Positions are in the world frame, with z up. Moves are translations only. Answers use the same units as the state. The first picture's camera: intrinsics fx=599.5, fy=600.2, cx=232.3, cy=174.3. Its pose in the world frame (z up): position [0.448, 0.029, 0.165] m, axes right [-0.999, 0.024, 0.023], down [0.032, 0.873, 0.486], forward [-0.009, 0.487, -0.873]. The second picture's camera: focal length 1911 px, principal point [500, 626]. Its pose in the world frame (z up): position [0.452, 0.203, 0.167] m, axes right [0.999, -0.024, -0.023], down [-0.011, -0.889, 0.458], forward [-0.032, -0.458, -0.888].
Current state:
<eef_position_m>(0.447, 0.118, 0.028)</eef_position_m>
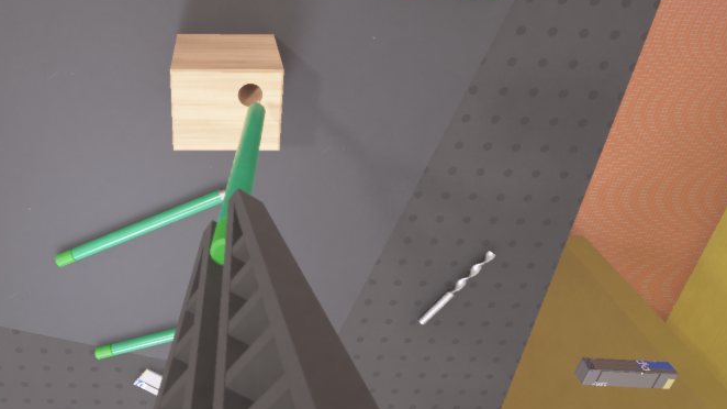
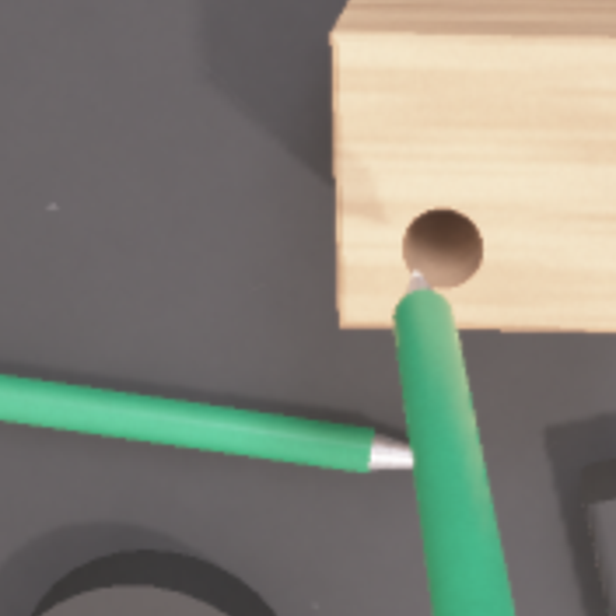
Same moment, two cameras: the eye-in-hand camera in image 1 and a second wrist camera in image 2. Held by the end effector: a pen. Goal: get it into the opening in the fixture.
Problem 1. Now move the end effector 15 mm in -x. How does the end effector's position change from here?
(-0.015, 0.000, 0.000)

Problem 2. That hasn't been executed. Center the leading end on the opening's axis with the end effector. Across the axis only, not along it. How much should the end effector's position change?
(0.003, 0.001, 0.000)
